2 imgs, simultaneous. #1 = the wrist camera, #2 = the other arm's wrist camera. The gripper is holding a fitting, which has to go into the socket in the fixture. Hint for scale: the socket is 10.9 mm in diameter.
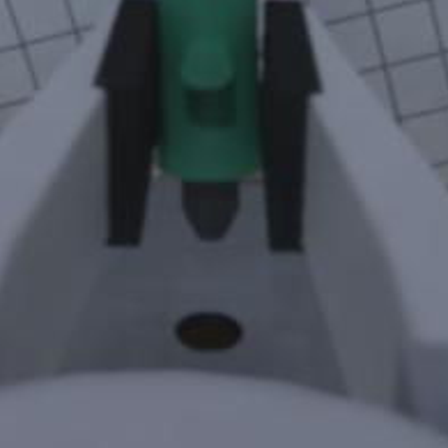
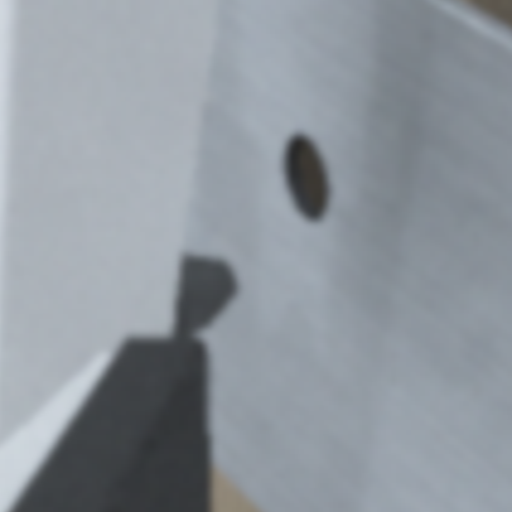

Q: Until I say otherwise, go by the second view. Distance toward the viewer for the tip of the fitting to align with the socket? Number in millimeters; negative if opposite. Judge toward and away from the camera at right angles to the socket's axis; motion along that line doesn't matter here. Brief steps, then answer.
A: The second view: tip at (228, 278), socket at (306, 177)
The first view: tip at (211, 235), socket at (208, 331)
Let g be the gap along the axis, d the offset away from the second view's camera, and s the offset downward in the second view
s ≈ 9.8 mm
In the second view it looks 11.9 mm out along the axis: 0.88 g + 0.48 d - 0.01 s = 11.9
In the first view it looks 0.2 mm across the axis (right is positive): 0.88 d - 0.47 s = 0.2
Solving: g = 10.7 mm, d = 5.5 mm
Final answer: 5.5
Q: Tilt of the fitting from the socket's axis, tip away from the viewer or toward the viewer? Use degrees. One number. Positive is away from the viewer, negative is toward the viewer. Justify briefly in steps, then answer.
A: Tip at (228, 278)
10 mm back along its center line: (156, 303)
If it were straight, that would be at (154, 295)
The difference has a component of 1.0 px away from the viewer
At about 3.44 px/mm, that's 1.0 / 3.44 = 0.3 mm
Its back end leans asin(0.3 / 10) = 2° that way, so its tip points toward the viewer
Final answer: -2
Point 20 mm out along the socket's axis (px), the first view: (209, 218)
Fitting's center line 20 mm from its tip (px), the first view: (209, 121)
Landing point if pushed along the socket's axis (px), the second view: (303, 260)
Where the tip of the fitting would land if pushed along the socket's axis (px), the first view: (210, 292)
